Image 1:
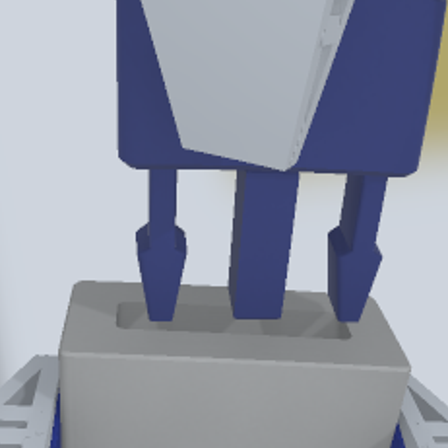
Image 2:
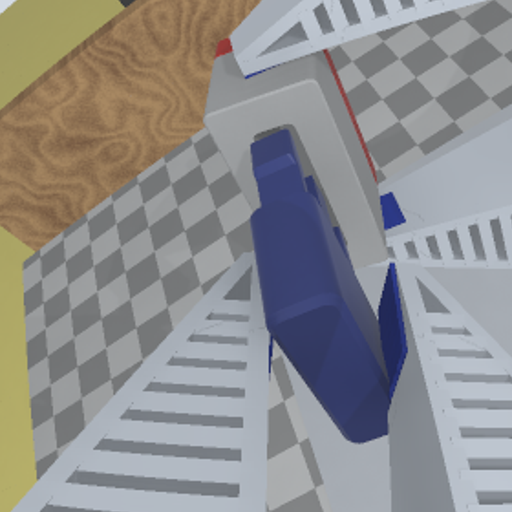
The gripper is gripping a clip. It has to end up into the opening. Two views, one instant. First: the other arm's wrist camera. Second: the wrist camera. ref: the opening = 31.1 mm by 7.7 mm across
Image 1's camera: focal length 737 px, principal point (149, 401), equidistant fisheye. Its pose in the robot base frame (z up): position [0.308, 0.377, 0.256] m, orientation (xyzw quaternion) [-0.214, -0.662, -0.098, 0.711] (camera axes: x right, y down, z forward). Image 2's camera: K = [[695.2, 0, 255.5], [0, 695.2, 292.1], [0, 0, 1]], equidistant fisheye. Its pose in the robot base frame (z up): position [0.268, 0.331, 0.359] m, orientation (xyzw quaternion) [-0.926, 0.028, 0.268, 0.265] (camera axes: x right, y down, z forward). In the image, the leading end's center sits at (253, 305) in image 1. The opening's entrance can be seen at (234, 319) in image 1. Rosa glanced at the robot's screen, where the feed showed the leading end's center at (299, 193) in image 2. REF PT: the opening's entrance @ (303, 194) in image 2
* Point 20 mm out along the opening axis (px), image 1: (249, 173)
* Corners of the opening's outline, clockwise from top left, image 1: (117, 301), (341, 312), (353, 340), (115, 328)
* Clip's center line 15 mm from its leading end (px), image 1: (264, 202)
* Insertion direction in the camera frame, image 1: [-0.04, 0.83, 0.56]
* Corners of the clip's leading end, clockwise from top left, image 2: (248, 144), (287, 127), (343, 236), (309, 250)
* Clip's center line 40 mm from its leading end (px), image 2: (341, 365)
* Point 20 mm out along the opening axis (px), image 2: (305, 270)
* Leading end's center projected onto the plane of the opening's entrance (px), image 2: (299, 185)
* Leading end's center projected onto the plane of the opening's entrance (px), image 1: (251, 320)

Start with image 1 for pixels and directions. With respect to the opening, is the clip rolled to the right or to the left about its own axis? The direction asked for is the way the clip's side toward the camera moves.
Right

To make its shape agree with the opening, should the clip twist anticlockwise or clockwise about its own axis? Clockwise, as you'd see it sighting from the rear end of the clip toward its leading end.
Clockwise

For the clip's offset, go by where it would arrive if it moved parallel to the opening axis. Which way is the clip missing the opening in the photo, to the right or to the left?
It's missing it to the right.

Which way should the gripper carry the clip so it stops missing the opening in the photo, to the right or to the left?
It should carry it to the left.

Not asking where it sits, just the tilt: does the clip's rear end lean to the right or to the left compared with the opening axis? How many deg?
Left, 1°

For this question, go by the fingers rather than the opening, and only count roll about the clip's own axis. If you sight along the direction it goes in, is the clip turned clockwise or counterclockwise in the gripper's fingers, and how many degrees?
Counterclockwise, 28 degrees

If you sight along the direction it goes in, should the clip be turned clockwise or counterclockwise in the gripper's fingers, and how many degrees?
Clockwise, 28 degrees

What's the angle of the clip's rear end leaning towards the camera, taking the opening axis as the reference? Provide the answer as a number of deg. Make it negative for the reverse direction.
8

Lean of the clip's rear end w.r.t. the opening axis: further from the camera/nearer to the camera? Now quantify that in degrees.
Nearer, 8°

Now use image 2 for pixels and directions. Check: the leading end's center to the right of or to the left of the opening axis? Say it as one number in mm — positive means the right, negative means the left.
-0.8
